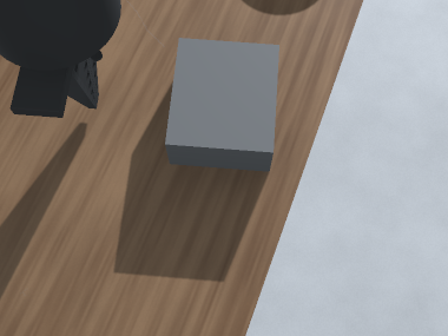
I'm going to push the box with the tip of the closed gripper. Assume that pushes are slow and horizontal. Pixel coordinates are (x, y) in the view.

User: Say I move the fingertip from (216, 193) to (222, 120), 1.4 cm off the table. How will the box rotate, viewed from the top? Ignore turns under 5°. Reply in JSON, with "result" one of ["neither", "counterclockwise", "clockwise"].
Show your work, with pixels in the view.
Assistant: In the view, it goes mostly up.
The center of mass is at (224, 104).
The push's line passes through the center of mass.
Pushing up, through the center of mass, slides it with almost no turn.
Answer: {"result": "neither"}
